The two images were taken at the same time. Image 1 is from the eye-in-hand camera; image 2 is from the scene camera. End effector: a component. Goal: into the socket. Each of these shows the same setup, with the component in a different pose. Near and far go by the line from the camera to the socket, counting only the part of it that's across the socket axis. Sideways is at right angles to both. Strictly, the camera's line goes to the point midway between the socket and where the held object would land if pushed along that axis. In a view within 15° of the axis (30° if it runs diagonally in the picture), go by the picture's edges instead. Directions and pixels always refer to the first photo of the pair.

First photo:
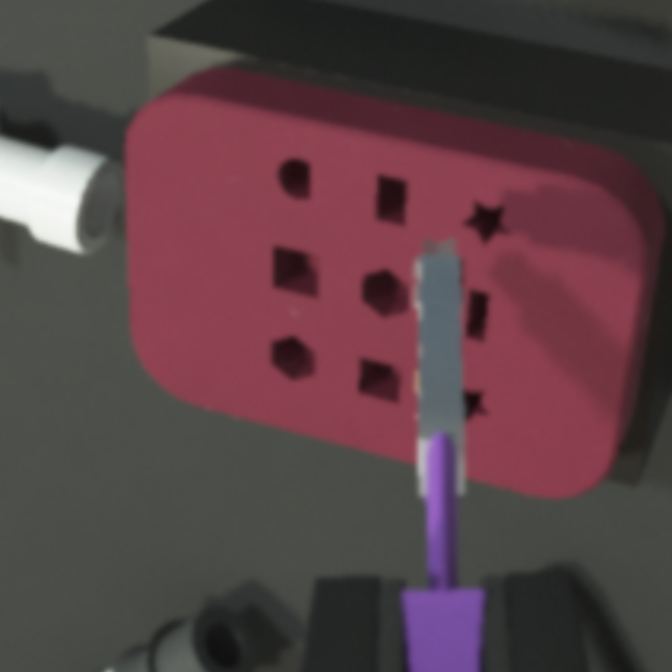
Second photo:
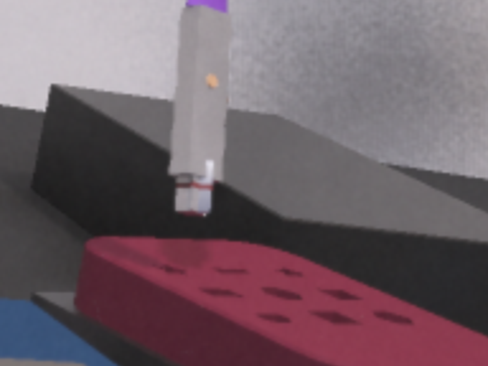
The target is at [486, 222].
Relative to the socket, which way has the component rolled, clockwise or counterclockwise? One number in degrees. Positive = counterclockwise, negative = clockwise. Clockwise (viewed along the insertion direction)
3.4
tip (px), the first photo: [439, 253]
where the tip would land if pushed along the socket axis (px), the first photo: [467, 216]

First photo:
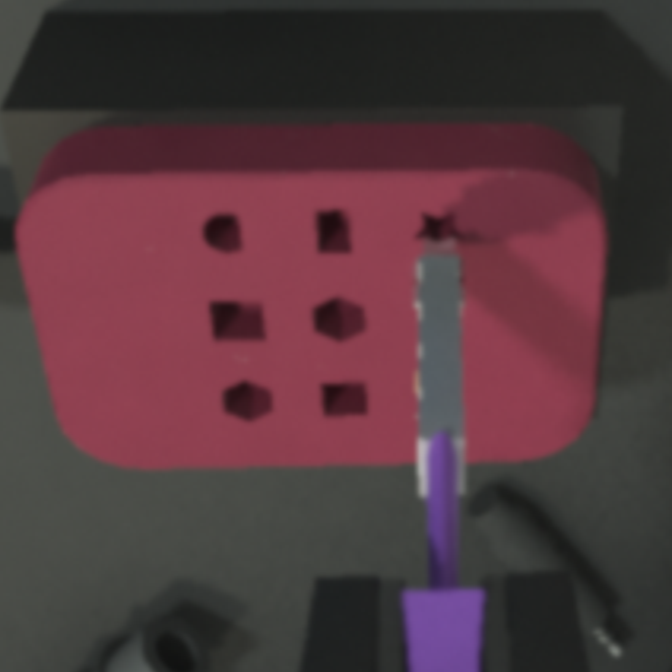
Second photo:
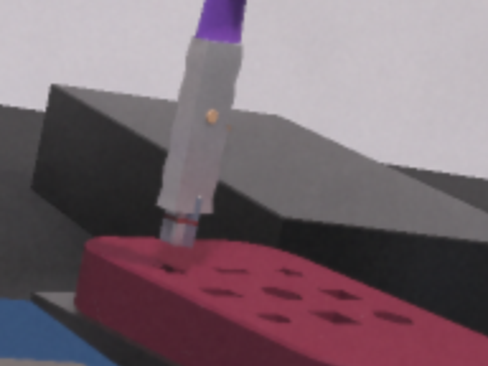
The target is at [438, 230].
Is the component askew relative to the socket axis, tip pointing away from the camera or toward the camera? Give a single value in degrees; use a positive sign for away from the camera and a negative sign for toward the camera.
0.0
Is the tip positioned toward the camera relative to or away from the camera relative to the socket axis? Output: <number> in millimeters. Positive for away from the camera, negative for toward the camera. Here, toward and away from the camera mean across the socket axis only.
0
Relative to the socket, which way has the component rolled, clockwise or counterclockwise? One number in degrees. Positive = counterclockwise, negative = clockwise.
0.0
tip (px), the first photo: [439, 253]
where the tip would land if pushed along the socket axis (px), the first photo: [438, 230]

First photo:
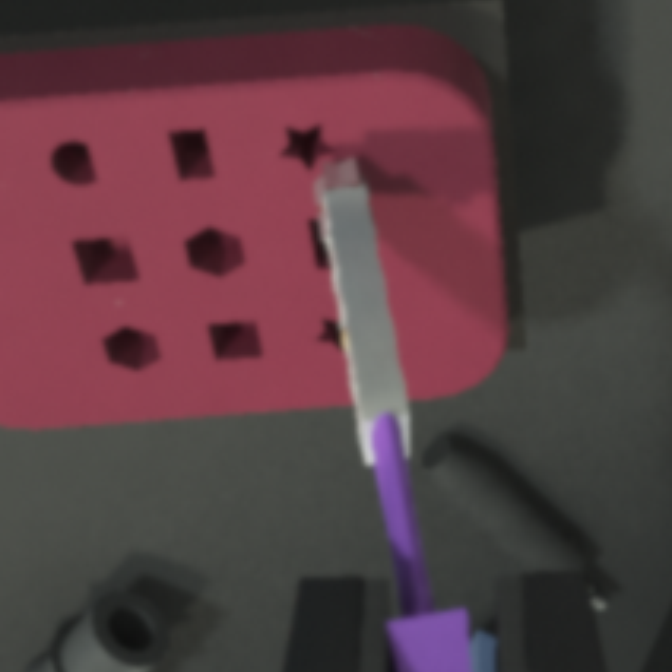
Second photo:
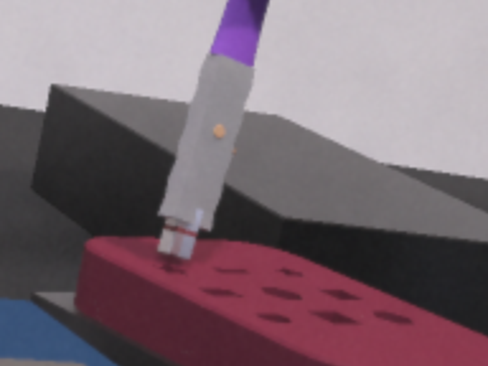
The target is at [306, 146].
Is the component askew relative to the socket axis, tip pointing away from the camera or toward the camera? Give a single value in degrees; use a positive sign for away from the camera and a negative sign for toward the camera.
-12.1
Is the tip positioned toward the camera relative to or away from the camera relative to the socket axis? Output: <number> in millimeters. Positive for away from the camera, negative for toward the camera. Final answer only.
2
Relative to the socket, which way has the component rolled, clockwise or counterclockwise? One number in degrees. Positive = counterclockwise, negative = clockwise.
-4.6
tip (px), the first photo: [338, 173]
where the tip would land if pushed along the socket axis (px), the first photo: [339, 165]

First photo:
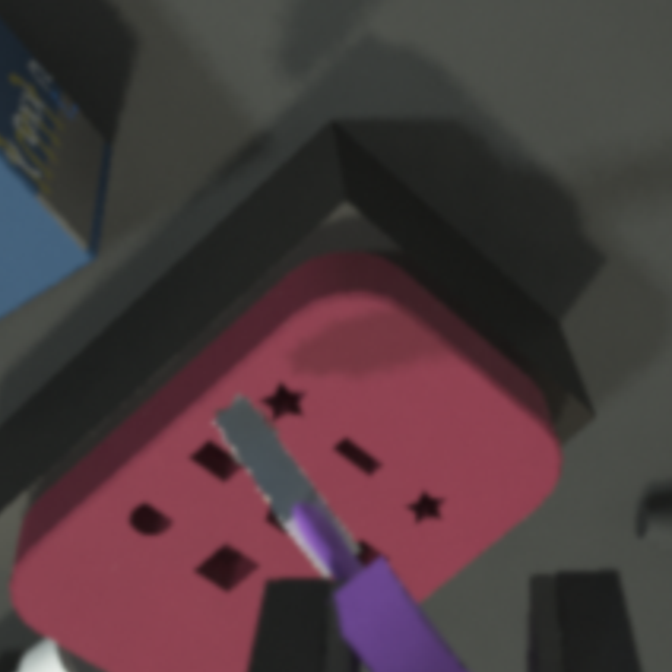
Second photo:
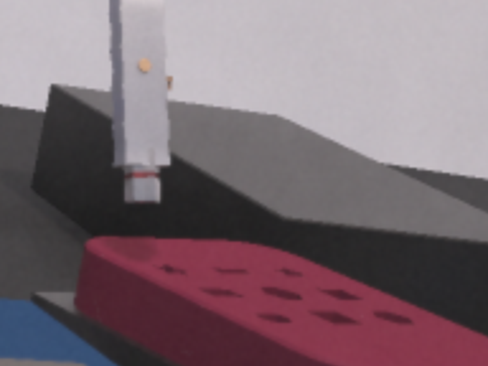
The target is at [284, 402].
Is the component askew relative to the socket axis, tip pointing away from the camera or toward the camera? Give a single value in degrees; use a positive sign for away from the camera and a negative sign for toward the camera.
14.3
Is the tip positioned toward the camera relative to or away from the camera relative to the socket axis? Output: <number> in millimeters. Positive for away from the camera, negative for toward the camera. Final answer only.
-7
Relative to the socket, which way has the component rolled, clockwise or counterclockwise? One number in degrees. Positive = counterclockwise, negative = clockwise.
-14.7
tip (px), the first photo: [236, 416]
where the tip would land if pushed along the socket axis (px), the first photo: [235, 363]

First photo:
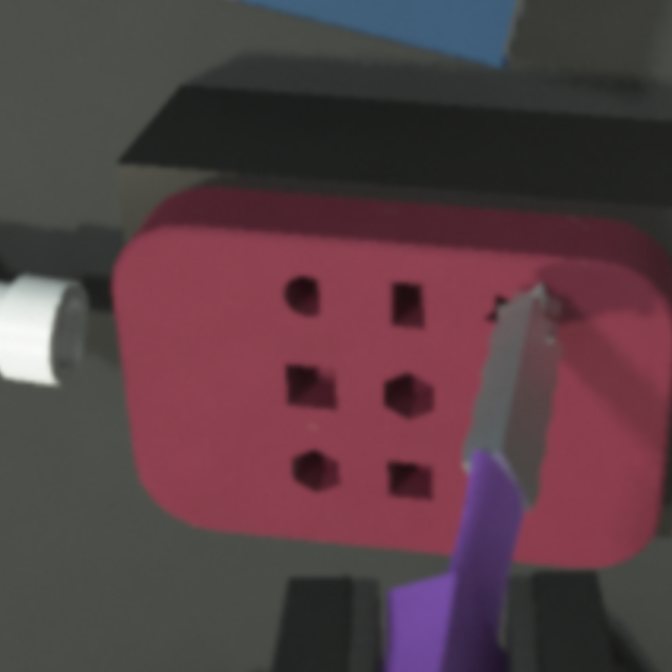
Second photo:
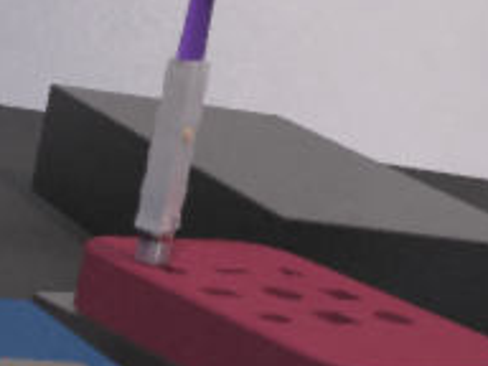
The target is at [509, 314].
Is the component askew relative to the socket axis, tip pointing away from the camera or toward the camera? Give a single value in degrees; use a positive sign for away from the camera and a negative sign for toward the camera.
0.0
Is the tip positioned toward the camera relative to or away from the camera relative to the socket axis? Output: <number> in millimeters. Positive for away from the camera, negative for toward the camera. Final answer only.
-3
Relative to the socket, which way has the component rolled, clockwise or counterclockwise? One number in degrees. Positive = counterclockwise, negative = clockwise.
26.8
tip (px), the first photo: [536, 302]
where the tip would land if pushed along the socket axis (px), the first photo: [537, 300]

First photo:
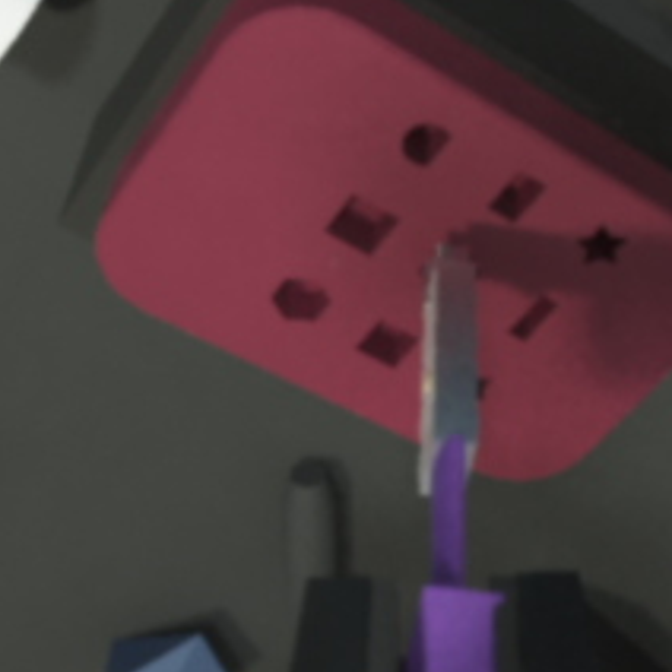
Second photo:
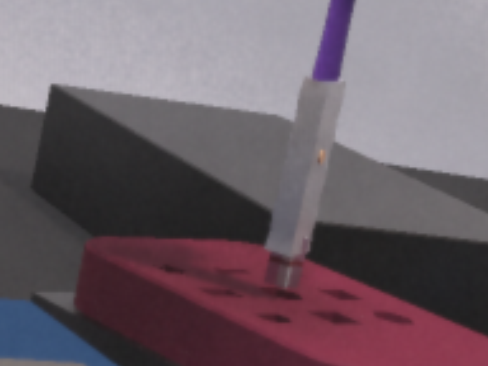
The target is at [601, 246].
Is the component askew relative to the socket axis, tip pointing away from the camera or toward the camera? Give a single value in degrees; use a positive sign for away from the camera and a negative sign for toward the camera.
0.8
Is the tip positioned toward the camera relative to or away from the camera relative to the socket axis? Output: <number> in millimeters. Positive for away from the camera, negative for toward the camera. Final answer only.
-2
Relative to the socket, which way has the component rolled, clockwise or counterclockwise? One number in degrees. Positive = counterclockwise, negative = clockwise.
24.7
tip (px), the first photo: [450, 258]
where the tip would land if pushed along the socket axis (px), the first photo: [449, 246]
